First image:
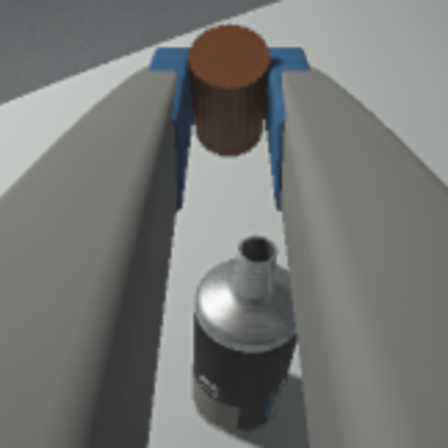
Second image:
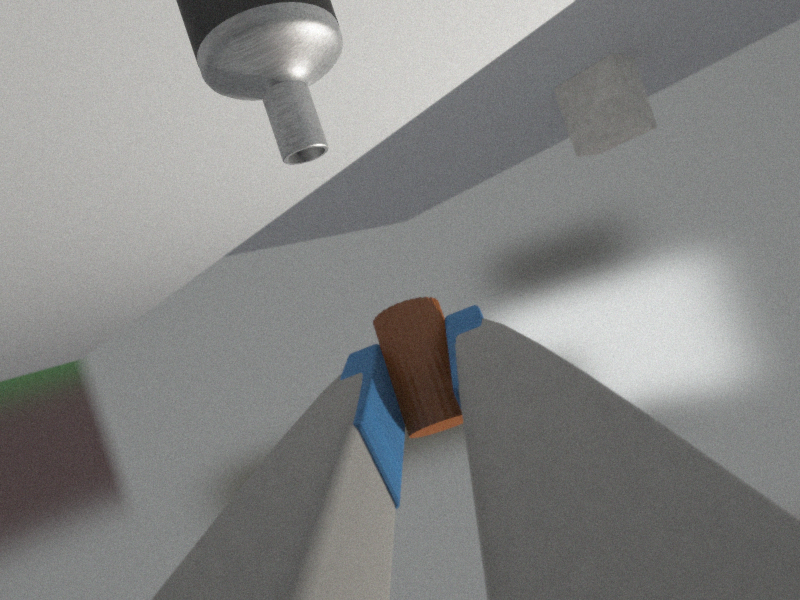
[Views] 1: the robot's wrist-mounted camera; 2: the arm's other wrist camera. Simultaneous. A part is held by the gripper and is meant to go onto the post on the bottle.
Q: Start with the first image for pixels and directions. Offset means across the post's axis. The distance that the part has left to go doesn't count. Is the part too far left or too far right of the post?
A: left

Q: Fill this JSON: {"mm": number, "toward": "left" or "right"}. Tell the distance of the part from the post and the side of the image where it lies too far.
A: {"mm": 11, "toward": "left"}

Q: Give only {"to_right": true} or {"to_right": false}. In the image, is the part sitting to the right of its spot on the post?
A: {"to_right": false}

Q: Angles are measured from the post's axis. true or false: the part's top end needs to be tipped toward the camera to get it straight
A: false

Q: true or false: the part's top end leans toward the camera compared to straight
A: true
